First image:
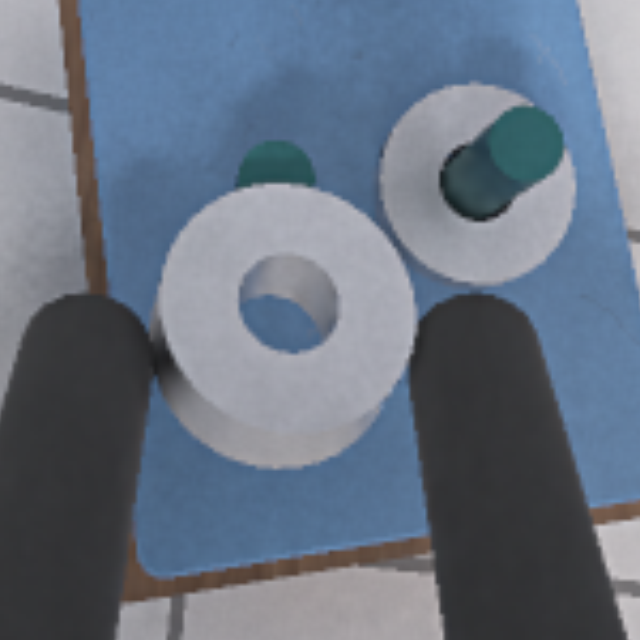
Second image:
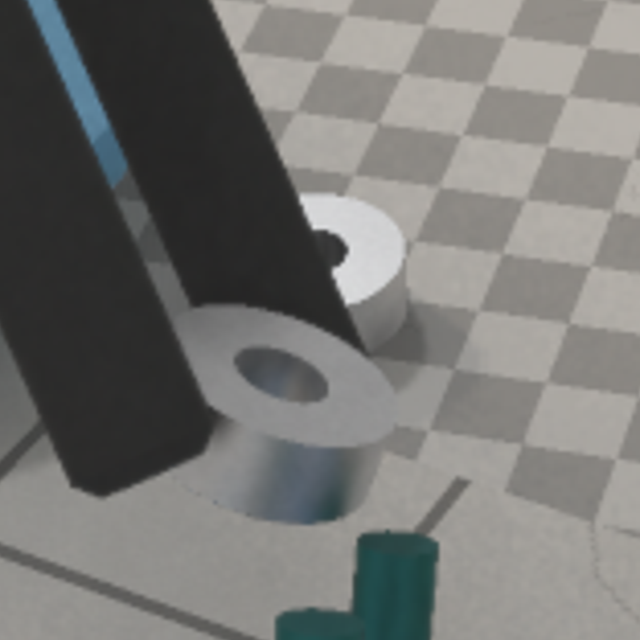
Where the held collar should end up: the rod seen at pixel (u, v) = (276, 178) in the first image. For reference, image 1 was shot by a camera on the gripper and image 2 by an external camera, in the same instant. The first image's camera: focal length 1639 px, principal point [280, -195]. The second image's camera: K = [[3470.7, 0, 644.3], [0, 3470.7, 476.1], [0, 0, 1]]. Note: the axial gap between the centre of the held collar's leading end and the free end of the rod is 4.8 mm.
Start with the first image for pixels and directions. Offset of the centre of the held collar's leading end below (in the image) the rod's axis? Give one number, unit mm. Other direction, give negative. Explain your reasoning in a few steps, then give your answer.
Leading end at [272, 342], rod at [276, 178]
Gap along the axis ≈ 4.8 mm
Pushed straight on, it lands at [269, 344]
Its miss has a component of 166.3 px down in the image
Scale that way ≈ 12.22 px/mm
Offset = 166.3 / 12.22 = 13.6 mm
Final answer: 13.6
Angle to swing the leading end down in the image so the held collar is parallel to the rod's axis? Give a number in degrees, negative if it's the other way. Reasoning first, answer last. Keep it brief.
Leading end at [272, 342]
10 mm back along its center line: [294, 290]
If it were straight, that would be at [279, 336]
The difference has a component of 47.0 px up in the image
At about 13.89 px/mm, that's 47.0 / 13.89 = 3.4 mm
Its tail end leans asin(3.4 / 10) = 20° that way, so its leading end points down in the image
Final answer: -20
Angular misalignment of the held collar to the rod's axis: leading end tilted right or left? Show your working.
Leading end at [272, 342]
10 mm back along its center line: [294, 290]
If it were straight, that would be at [279, 336]
The difference has a component of 15.6 px right
At about 13.26 px/mm, that's 15.6 / 13.26 = 1.2 mm
Its tail end leans asin(1.2 / 10) = 7° that way, so its leading end points left
Final answer: left
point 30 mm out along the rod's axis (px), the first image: [300, 119]
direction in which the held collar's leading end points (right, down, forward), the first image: [-0.17, 0.64, 0.75]
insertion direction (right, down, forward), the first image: [-0.06, 0.35, 0.94]
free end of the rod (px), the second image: [397, 542]
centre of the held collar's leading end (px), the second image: [250, 453]
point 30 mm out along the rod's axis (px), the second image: [427, 174]
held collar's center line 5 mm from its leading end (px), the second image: [270, 403]
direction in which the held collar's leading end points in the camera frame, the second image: [-0.37, 0.81, 0.46]
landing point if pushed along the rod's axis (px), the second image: [247, 510]
